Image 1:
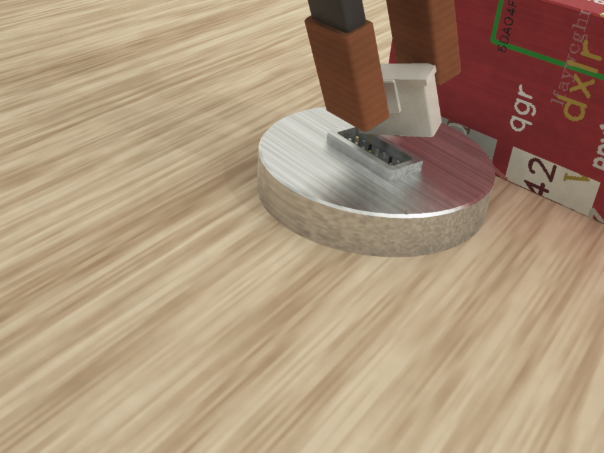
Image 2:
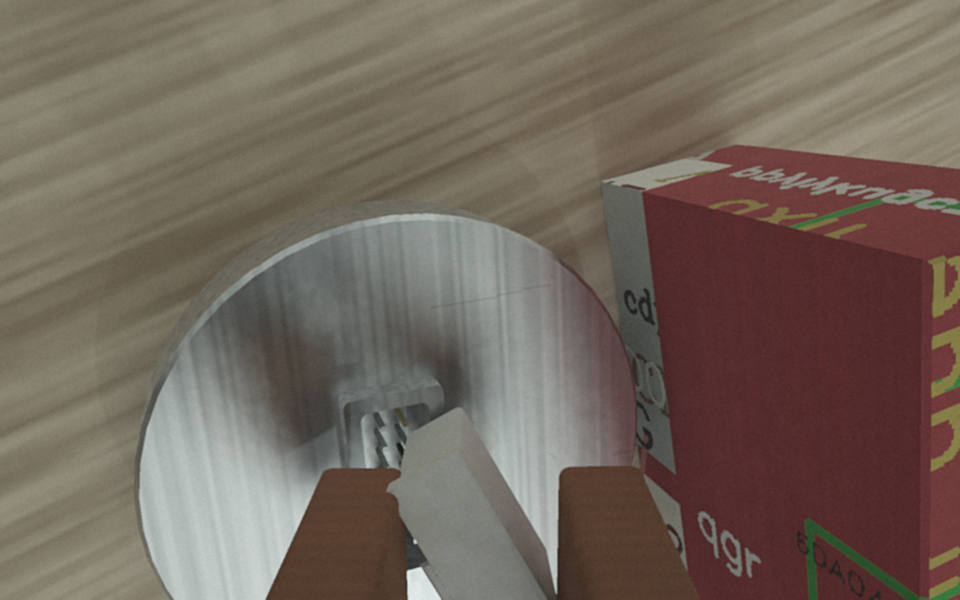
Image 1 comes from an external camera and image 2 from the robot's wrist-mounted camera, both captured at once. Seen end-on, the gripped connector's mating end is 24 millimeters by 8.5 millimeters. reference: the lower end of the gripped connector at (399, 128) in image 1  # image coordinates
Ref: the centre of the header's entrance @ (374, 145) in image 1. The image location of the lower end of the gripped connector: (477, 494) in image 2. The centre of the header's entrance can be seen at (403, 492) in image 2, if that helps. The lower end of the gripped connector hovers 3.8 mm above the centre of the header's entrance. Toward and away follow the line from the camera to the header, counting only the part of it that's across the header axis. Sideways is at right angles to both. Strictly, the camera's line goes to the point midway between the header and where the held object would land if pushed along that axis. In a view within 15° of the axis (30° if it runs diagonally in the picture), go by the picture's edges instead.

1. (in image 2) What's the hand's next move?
Swing the gripped connector's rear end 14° right and 14° away from the camera, pivoting on its leading end. Twist it 25° clockwise, as seen from its rear end. Shift the gripped connector 8.3 mm left and 4.1 mm towards the camera. Then guide it straight in.

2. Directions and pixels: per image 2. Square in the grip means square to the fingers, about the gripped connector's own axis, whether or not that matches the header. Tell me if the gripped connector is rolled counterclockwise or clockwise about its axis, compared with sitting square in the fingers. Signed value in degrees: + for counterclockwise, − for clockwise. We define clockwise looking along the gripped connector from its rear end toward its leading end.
29

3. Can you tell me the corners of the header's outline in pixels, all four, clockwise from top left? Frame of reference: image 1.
(335, 132), (358, 126), (414, 158), (391, 166)

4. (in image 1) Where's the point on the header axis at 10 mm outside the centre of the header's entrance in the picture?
(378, 114)

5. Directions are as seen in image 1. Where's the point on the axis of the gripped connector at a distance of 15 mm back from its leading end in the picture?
(391, 84)

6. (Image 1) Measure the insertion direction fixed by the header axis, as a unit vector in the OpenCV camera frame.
[-0.08, 0.84, 0.54]

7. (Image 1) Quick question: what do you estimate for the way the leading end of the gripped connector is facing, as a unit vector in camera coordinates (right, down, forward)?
[0.24, 0.76, 0.60]

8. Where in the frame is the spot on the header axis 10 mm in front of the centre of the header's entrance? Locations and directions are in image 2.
(423, 532)

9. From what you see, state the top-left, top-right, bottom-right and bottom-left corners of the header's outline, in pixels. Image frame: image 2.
(360, 415), (429, 401), (442, 561), (378, 578)

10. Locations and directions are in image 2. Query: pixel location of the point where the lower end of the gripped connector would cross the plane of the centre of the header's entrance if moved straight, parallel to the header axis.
(468, 481)

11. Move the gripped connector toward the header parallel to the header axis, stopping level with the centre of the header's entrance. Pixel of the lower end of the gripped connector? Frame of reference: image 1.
(398, 139)

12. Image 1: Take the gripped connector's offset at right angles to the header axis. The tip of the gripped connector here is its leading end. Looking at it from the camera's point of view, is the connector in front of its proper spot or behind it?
behind

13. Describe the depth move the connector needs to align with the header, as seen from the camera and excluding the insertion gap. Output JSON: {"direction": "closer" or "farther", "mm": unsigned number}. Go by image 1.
{"direction": "closer", "mm": 6.4}
